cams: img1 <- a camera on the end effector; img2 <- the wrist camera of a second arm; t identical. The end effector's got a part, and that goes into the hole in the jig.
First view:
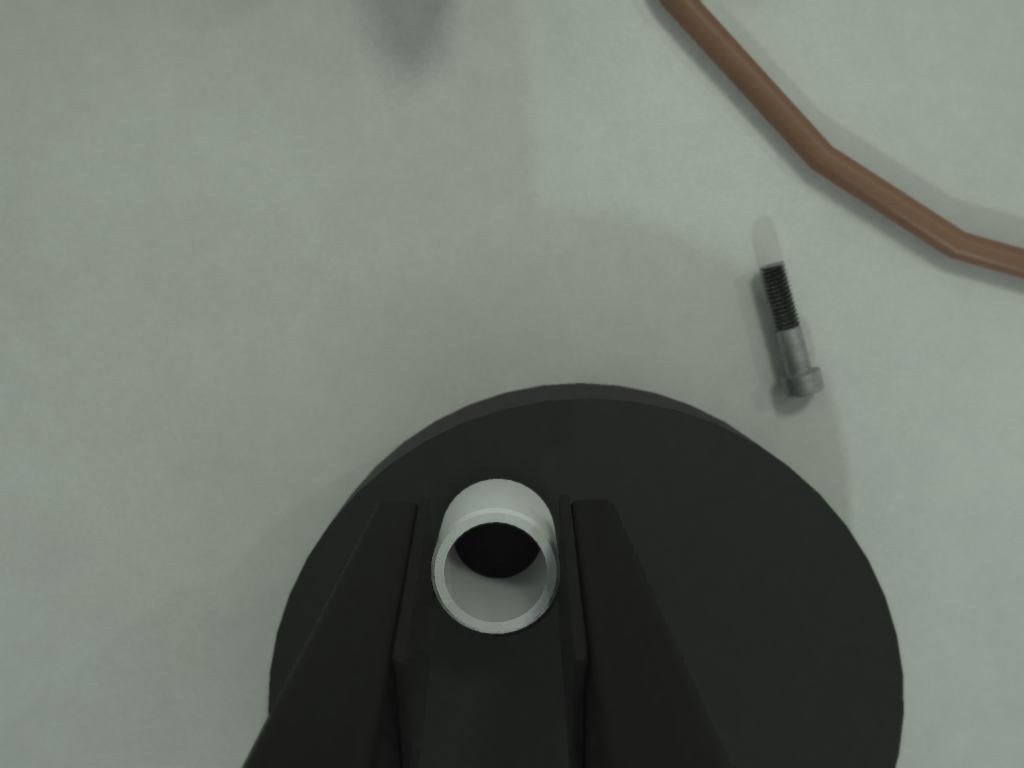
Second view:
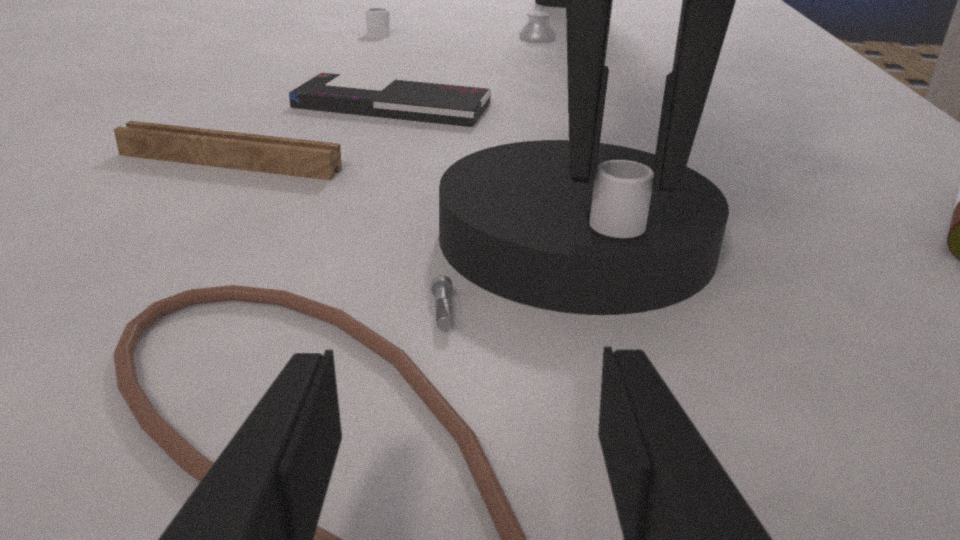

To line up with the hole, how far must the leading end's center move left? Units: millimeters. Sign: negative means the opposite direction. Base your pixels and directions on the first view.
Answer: -0.5
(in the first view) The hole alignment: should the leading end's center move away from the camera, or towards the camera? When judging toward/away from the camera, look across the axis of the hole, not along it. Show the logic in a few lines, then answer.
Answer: The first view: leading end at (497, 534), hole at (499, 574)
The second view: leading end at (617, 225), hole at (617, 220)
Let g be the gap along the axis, d the offset away from the first view's camera, and s the offset to the right in the first view
s ≈ -0.5 mm
In the first view it looks -5.4 mm out along the axis: 0.31 g + 0.95 d + 0.01 s = -5.4
In the second view it looks -1.3 mm out along the axis: 0.91 g + 0.42 d + 0.02 s = -1.3
Solving: g = 1.4 mm, d = -6.1 mm
Answer: away
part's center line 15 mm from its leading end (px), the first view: (495, 567)
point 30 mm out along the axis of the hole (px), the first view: (495, 658)
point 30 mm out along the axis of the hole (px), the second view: (631, 122)
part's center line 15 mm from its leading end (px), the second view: (624, 176)
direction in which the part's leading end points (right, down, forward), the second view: [-0.03, 0.87, 0.49]
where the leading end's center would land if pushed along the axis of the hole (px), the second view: (616, 229)
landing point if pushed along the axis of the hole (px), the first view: (498, 532)
